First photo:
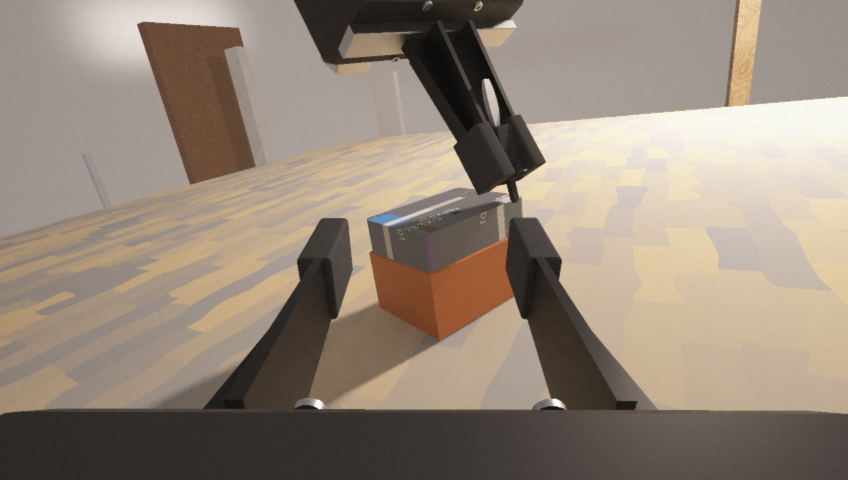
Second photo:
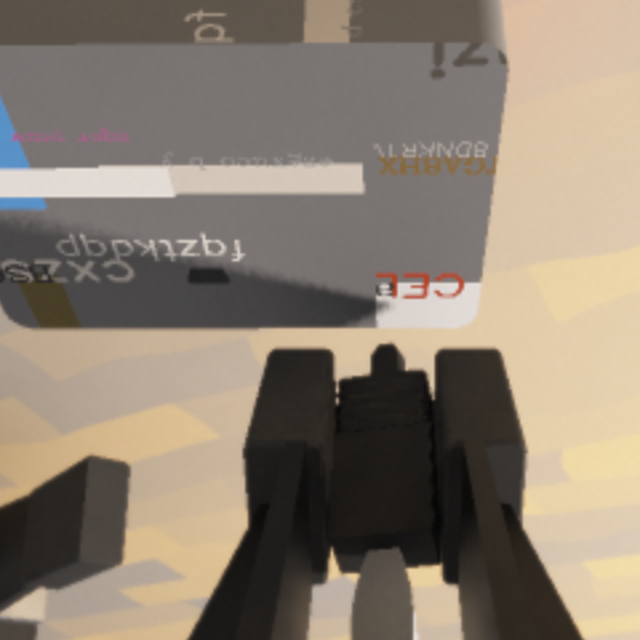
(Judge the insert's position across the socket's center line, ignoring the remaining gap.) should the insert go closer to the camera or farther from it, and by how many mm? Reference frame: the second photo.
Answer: closer to the camera, 14 mm

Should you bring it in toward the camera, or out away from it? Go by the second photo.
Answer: In toward the camera

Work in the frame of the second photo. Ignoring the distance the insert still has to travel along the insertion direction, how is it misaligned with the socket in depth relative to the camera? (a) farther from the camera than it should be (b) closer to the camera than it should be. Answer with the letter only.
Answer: a

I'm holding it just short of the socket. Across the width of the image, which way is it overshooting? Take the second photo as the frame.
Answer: To the right.

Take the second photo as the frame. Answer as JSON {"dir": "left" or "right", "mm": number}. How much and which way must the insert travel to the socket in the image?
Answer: {"dir": "left", "mm": 27}

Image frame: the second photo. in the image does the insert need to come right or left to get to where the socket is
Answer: left

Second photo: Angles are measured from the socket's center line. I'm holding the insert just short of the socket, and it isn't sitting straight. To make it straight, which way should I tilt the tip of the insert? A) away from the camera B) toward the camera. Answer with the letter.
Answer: B

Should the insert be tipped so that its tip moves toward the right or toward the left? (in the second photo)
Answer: Its tip should move toward the left.

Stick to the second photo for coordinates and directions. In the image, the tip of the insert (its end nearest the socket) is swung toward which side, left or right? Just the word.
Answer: right

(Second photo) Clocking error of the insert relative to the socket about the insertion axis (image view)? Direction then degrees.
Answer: CCW 10 deg

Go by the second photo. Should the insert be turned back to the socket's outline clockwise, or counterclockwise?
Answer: clockwise
